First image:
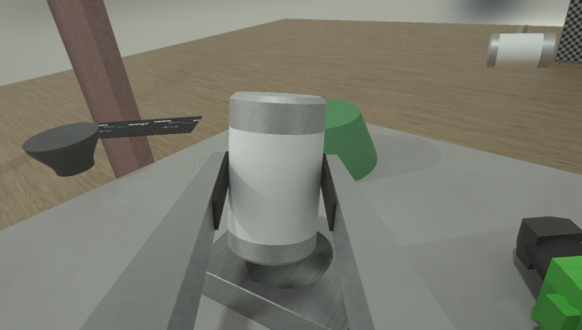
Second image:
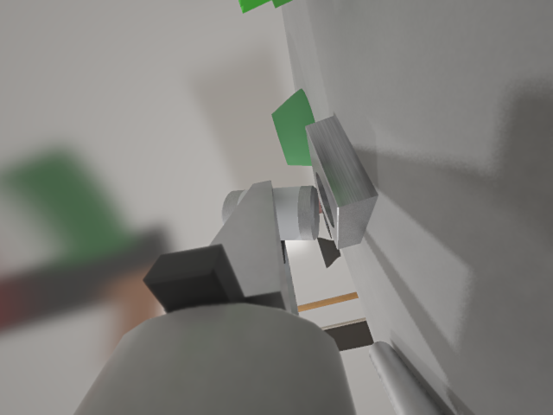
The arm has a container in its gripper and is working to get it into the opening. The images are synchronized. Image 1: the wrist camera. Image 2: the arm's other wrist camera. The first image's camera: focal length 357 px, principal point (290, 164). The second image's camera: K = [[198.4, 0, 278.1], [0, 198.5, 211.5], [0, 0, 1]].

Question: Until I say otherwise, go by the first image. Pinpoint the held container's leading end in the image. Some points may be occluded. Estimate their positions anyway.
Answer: (271, 245)
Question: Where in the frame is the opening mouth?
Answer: (288, 253)
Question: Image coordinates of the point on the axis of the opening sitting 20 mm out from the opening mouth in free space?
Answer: (284, 216)
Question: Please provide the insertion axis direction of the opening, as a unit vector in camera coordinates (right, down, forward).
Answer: [0.09, 0.87, 0.49]
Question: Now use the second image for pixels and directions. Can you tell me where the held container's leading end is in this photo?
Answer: (317, 212)
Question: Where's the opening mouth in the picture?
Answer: (324, 200)
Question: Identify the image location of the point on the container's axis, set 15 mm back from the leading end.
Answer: (294, 213)
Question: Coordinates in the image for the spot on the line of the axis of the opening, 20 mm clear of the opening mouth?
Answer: (294, 209)
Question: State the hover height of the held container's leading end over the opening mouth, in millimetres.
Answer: 6.9
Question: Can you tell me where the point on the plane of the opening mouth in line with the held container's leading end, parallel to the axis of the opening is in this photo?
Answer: (327, 209)
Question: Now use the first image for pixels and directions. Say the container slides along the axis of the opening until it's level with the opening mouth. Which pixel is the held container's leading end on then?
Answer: (273, 258)
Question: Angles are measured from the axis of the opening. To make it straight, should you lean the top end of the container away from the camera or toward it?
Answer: toward
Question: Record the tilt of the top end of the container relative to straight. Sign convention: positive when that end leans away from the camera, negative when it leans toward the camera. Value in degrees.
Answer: 14.9°
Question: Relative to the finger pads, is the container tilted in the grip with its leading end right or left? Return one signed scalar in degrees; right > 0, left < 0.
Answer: -1.4
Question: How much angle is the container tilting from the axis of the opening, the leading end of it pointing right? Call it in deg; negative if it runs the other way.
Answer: -10.1
